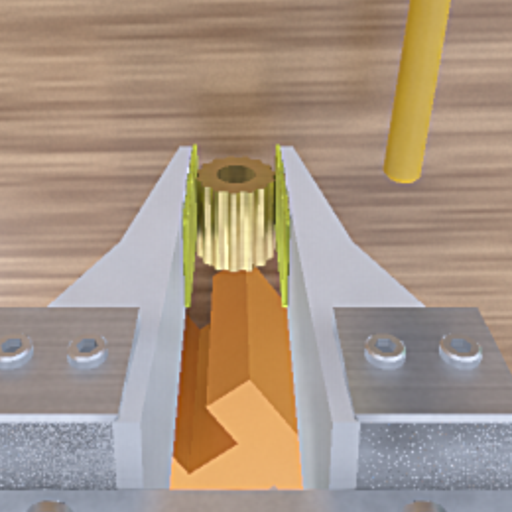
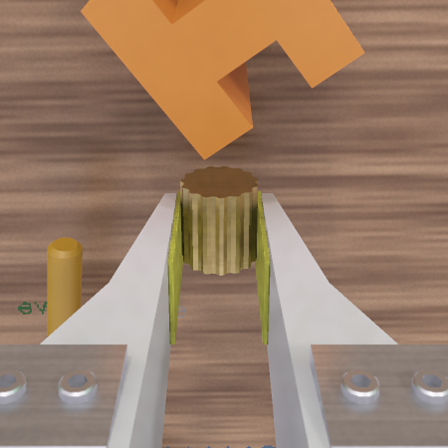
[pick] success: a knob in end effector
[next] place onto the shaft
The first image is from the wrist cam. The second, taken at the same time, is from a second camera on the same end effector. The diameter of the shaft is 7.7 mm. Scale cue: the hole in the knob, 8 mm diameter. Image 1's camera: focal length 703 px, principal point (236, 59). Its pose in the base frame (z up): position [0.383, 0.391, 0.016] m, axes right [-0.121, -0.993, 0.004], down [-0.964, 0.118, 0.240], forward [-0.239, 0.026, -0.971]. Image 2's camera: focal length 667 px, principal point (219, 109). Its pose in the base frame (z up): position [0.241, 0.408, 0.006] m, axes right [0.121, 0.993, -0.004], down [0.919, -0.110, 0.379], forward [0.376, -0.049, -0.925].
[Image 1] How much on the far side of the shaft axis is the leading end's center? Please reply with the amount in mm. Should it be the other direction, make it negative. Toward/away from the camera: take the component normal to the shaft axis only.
-7.5
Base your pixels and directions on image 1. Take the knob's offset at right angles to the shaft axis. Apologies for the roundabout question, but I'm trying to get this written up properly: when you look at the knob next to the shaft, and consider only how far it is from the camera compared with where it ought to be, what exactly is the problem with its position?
It's too close to the camera
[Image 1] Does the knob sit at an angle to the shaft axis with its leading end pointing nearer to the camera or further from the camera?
nearer
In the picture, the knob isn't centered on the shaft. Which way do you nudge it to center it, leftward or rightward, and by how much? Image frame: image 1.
Rightward, 33.5 mm
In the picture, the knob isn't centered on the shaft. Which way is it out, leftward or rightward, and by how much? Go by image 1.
Leftward, 33.5 mm
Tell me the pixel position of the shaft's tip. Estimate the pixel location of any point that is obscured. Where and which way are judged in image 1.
(400, 177)
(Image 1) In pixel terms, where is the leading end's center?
(235, 174)
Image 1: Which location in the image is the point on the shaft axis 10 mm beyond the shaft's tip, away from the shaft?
(393, 221)
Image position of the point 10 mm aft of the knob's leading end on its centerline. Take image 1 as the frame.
(235, 217)
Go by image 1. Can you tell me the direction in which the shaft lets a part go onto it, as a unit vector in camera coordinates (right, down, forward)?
[0.10, -0.97, -0.24]
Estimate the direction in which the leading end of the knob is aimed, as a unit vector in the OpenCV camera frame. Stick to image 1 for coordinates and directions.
[0.00, -0.95, -0.31]
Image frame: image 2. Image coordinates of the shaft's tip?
(65, 244)
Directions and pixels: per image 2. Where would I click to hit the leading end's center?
(219, 254)
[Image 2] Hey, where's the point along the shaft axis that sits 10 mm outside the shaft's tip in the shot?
(65, 205)
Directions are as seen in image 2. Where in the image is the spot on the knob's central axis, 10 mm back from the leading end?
(219, 214)
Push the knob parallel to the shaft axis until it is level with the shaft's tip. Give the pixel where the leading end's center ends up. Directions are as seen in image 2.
(218, 261)
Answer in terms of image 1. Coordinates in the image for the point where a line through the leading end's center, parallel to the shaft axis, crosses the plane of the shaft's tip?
(236, 165)
